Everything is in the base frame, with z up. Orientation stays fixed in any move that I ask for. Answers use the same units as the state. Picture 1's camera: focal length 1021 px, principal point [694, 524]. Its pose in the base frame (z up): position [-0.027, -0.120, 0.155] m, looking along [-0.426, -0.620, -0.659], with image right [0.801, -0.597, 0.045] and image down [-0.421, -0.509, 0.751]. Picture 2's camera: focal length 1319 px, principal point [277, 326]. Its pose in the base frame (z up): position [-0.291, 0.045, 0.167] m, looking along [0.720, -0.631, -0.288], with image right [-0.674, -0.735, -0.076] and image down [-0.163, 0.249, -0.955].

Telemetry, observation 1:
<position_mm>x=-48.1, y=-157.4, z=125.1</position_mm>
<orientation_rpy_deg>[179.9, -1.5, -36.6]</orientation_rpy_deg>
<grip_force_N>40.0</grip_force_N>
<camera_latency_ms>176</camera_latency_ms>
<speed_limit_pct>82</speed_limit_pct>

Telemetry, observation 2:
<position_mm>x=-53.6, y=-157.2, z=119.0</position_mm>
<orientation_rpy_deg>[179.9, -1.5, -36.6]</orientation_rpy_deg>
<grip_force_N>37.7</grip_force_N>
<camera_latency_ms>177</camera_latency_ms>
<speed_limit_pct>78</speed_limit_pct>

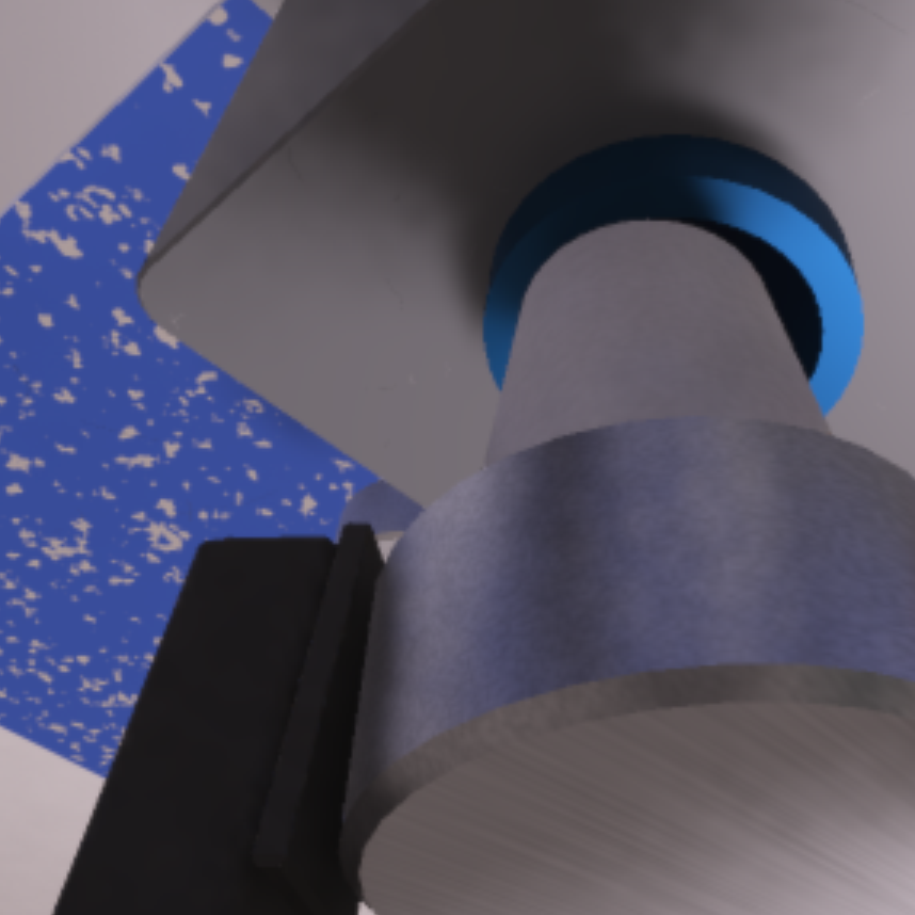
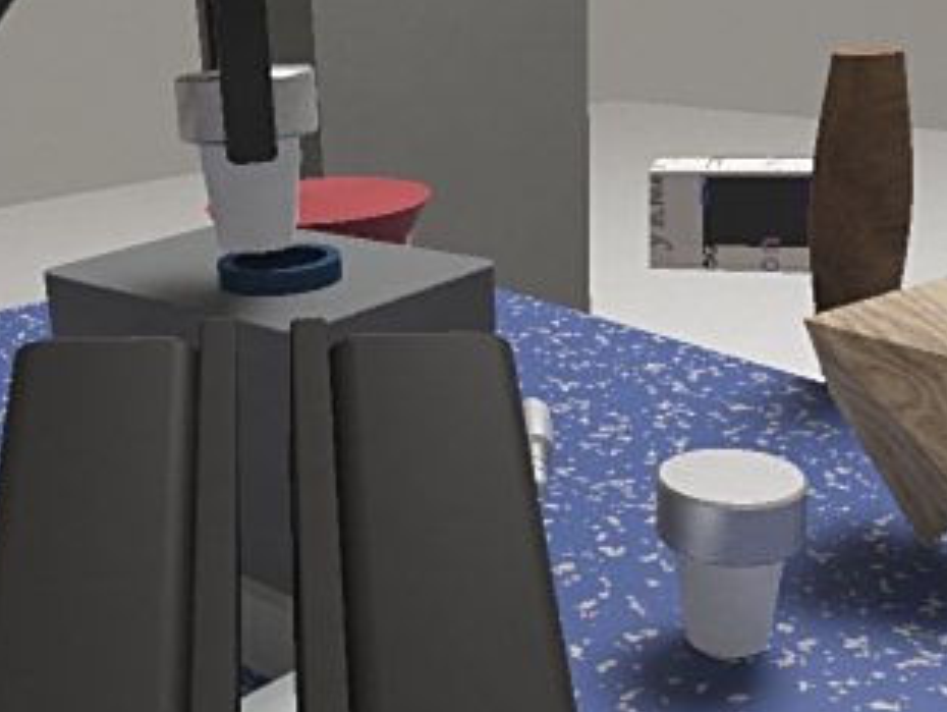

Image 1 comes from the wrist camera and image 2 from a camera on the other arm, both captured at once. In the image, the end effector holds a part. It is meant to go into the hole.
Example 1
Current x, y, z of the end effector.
x=-53.6, y=-157.2, z=119.0
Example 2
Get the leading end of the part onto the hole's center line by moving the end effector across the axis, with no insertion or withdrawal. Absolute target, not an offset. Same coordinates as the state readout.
x=-54.9, y=-162.5, z=119.0
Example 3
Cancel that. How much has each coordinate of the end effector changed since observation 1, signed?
x=-5.5, y=0.2, z=-6.1
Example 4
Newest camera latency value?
177 ms
